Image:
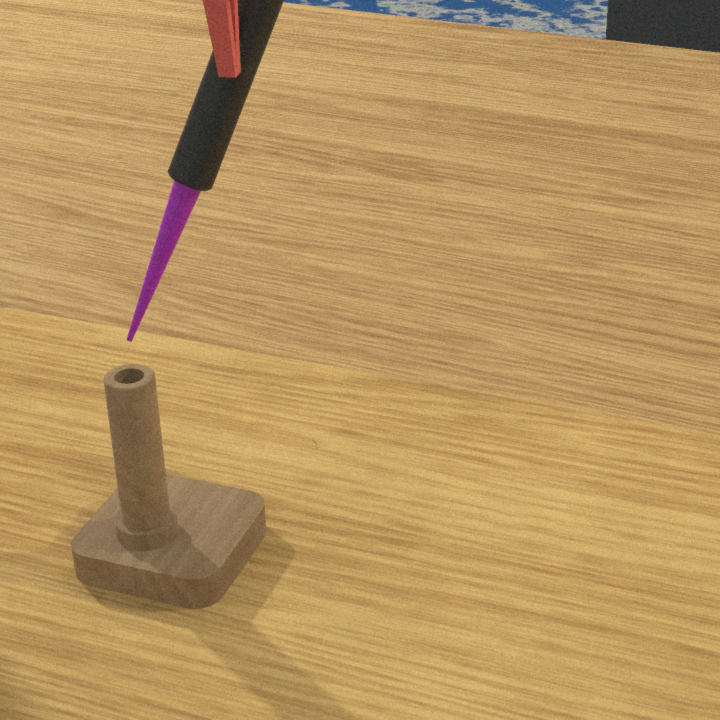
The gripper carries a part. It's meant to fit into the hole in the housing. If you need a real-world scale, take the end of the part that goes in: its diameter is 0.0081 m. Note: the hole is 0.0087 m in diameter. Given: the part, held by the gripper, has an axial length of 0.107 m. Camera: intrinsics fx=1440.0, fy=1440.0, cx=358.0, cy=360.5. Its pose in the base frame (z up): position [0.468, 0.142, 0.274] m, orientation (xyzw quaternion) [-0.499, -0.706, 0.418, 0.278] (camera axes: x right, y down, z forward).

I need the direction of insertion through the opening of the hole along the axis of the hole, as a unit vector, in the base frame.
[0.00, 0.00, -1.00]
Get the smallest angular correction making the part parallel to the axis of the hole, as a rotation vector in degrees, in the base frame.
[18, 21, 0]
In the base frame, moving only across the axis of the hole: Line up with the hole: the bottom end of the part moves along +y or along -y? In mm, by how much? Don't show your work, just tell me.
0 mm
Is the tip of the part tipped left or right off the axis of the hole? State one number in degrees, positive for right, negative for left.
-25.8
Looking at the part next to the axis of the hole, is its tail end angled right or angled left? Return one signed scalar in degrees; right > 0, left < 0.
25.8
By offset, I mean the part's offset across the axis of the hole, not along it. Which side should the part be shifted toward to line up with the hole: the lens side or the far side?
the lens side
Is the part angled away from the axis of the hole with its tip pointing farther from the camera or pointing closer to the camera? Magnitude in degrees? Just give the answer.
closer, 9.0 degrees
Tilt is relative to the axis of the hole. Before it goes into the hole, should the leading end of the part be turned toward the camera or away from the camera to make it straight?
away
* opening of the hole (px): [129, 376]
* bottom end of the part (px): [129, 340]
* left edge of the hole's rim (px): [113, 377]
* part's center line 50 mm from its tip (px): [190, 179]
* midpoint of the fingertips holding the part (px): [241, 60]
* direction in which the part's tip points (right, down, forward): [-0.38, 0.89, 0.25]
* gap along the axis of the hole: 10 mm
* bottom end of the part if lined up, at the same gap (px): [125, 345]
